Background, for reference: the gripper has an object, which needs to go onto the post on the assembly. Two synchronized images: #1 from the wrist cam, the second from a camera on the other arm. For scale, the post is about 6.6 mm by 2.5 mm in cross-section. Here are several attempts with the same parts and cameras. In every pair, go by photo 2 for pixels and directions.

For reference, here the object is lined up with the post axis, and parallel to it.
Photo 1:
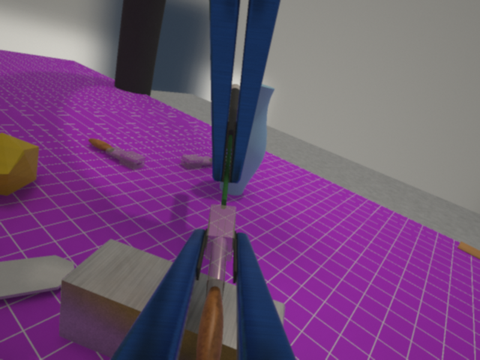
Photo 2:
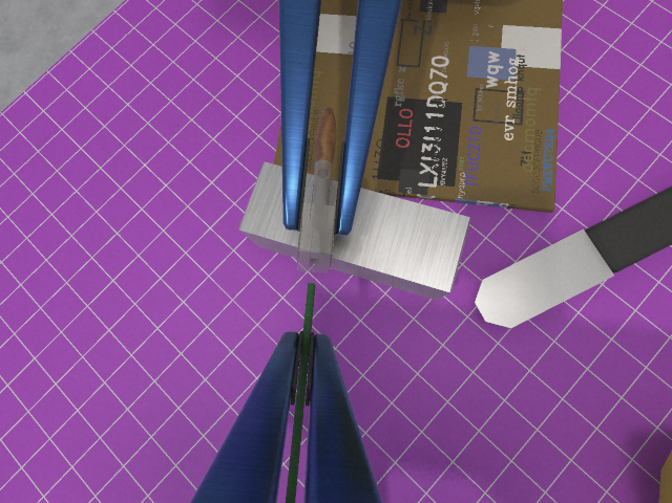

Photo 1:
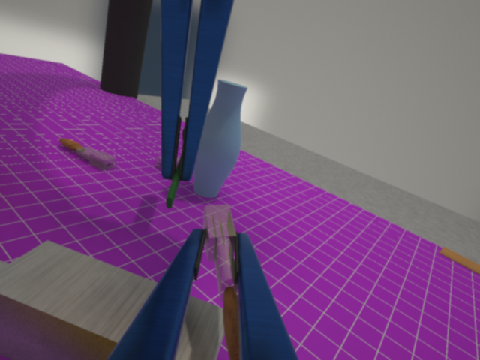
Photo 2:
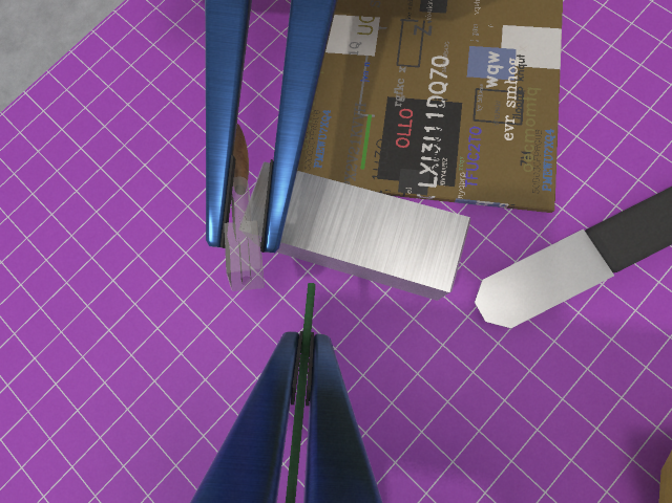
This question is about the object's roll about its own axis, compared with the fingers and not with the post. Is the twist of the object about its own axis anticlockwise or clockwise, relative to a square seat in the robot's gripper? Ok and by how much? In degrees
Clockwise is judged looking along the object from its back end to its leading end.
clockwise, 0.2°

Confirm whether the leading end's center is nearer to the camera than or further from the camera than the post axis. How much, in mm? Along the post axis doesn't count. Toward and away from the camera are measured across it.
further, 5.7 mm

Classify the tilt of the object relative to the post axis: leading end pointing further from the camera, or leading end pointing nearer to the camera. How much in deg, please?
nearer, 2.5°

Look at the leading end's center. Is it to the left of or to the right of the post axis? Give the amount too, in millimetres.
left, 21.1 mm
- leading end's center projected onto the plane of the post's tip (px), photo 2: (245, 285)
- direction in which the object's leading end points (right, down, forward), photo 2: [0.16, 0.87, -0.46]

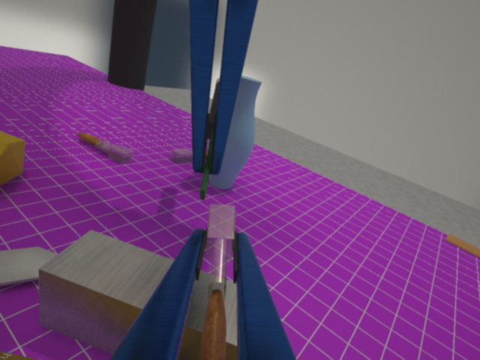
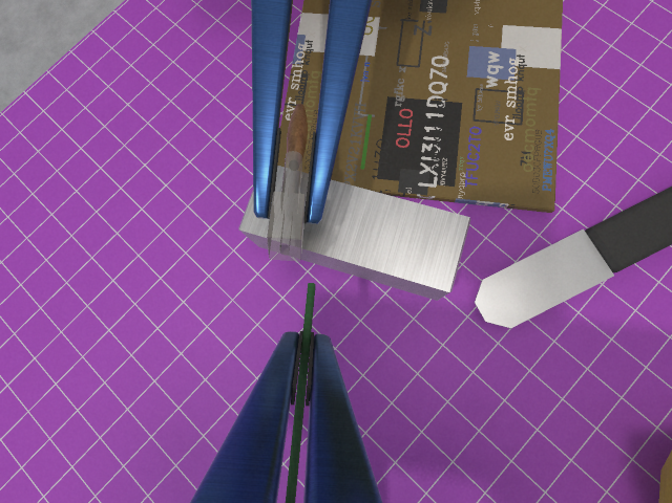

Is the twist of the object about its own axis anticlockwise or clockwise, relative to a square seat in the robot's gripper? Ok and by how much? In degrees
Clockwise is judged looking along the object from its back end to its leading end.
clockwise, 0.1°

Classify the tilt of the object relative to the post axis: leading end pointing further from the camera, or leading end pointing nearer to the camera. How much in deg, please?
nearer, 2.7°

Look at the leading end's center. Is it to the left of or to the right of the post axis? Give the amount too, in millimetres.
left, 10.1 mm
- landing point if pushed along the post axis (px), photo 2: (279, 284)
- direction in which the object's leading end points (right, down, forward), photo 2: [-0.03, 0.86, -0.50]

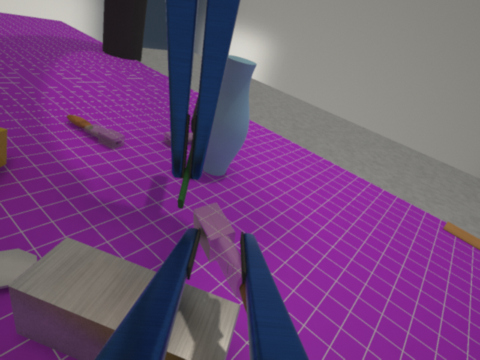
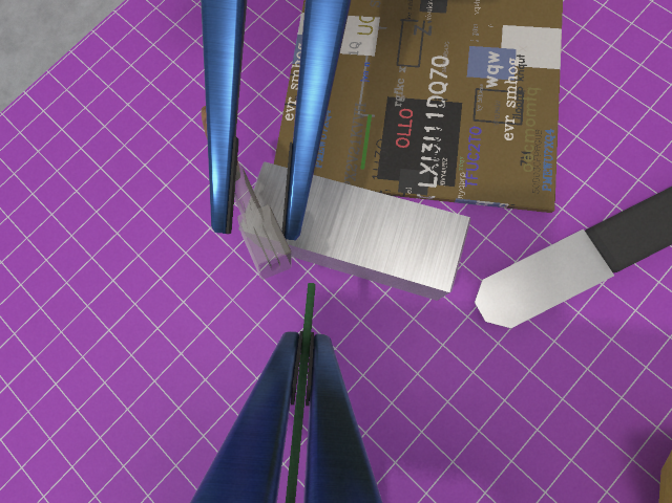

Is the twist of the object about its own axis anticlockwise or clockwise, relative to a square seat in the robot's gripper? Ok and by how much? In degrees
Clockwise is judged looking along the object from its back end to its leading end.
anticlockwise, 1.4°

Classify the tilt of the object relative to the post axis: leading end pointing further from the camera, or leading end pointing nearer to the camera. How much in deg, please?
further, 3.8°

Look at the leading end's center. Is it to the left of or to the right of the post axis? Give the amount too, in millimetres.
left, 12.2 mm
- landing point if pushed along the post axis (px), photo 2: (273, 283)
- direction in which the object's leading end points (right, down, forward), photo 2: [0.43, 0.85, -0.30]

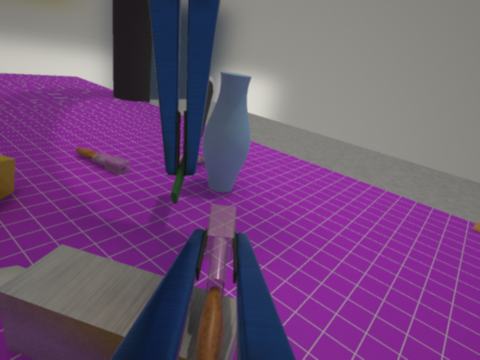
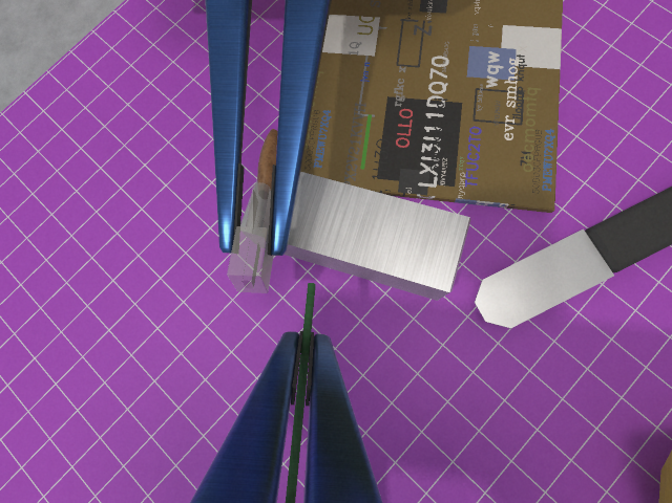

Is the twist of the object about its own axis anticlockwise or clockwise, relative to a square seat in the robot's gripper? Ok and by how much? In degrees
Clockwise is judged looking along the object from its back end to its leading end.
clockwise, 0.6°

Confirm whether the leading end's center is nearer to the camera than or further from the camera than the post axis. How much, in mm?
further, 10.6 mm

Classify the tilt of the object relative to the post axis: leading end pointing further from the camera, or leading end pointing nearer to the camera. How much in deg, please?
0.0°

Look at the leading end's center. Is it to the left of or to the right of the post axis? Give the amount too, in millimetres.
left, 20.7 mm
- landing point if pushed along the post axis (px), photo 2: (247, 290)
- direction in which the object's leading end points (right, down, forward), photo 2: [-0.06, 0.88, -0.46]
